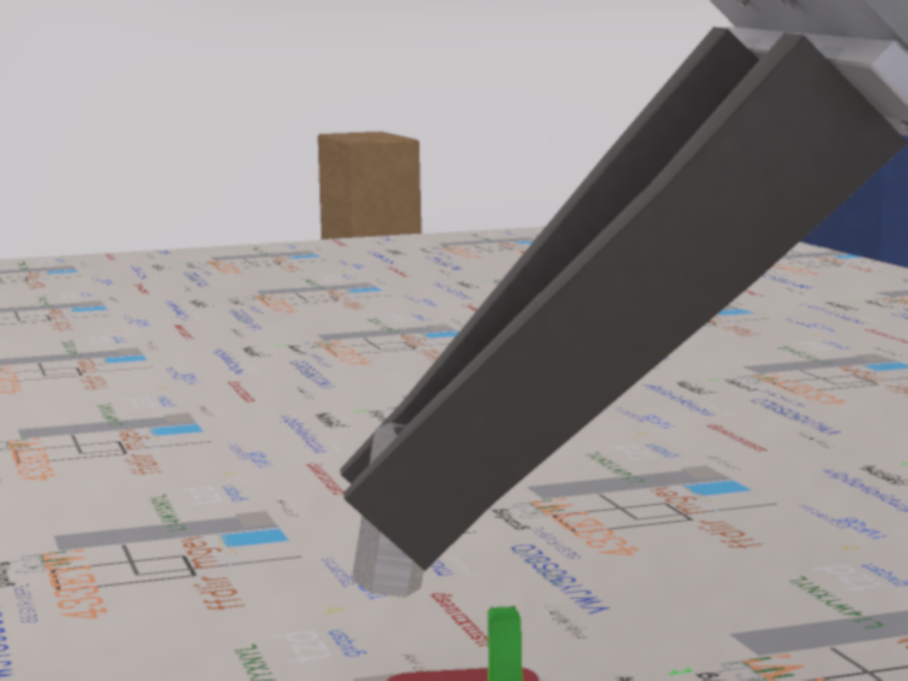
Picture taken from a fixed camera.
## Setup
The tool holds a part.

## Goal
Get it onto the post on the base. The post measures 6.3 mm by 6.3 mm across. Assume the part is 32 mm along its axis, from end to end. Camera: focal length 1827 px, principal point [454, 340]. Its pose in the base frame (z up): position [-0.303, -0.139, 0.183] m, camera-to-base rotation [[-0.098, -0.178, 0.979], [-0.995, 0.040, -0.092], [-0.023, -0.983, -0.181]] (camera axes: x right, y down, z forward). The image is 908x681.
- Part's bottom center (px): [386, 585]
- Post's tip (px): [504, 609]
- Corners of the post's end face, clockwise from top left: [489, 606], [515, 604], [518, 613], [492, 614]
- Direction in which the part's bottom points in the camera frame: [-0.16, 0.97, 0.17]
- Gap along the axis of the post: 6.7 mm
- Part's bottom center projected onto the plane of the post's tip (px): [387, 617]
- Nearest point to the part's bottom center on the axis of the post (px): [503, 577]

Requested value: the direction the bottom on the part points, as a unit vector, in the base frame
[0.01, 0.18, -0.98]

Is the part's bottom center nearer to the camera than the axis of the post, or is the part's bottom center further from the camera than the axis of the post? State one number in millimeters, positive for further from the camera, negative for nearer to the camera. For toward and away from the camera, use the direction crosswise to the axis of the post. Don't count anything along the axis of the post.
-3.2

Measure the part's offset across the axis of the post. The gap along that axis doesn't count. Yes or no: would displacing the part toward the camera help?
No

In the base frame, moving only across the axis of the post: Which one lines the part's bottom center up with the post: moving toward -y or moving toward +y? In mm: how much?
23.7 mm -y

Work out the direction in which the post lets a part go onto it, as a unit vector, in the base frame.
[0.00, 0.00, -1.00]

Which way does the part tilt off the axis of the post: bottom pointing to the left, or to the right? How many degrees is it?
10° left

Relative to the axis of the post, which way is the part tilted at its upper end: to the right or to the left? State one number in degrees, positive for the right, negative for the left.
+10
